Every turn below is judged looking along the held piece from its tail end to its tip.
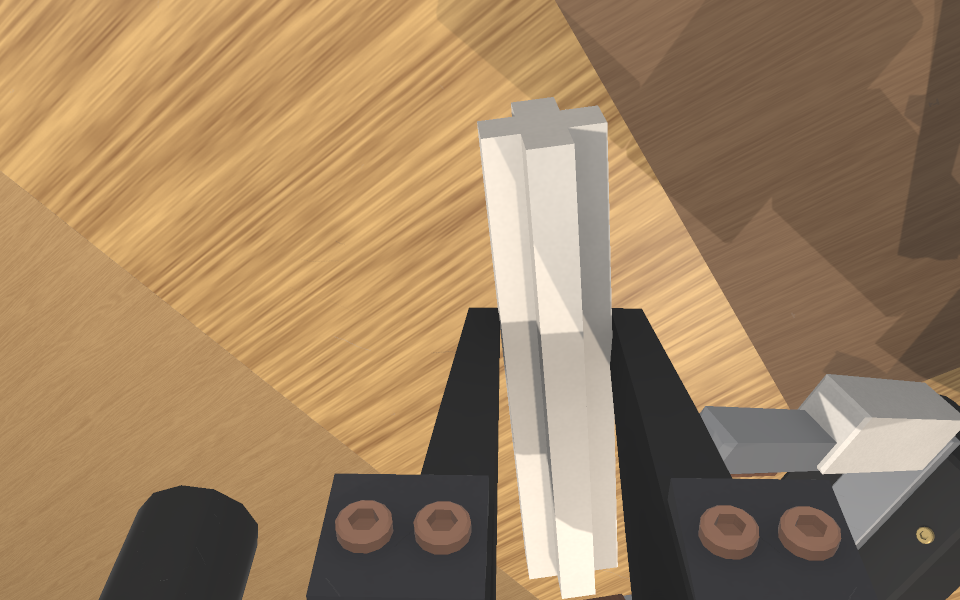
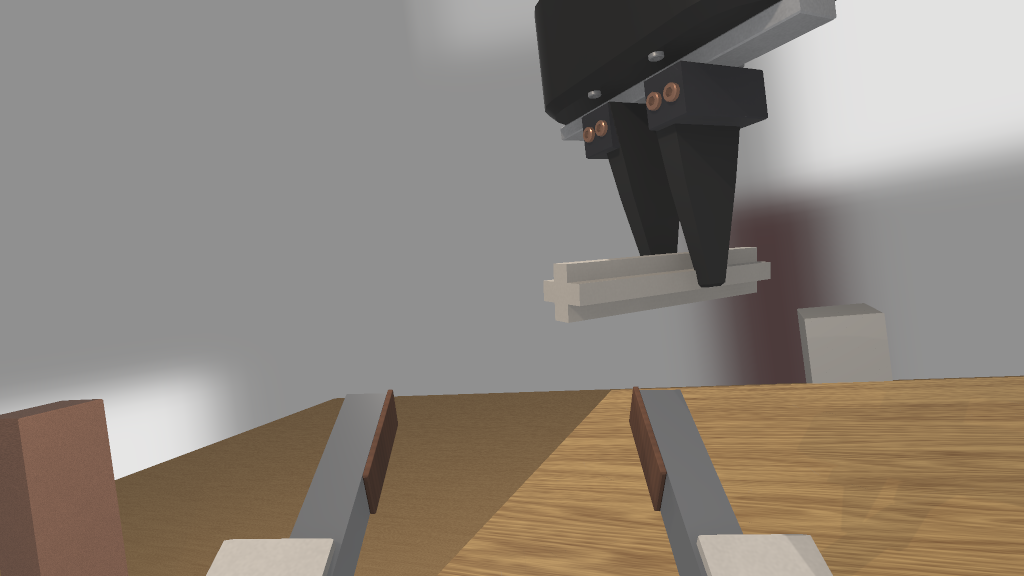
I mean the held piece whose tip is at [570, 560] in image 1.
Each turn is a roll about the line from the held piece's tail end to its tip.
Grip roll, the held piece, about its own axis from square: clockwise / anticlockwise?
anticlockwise
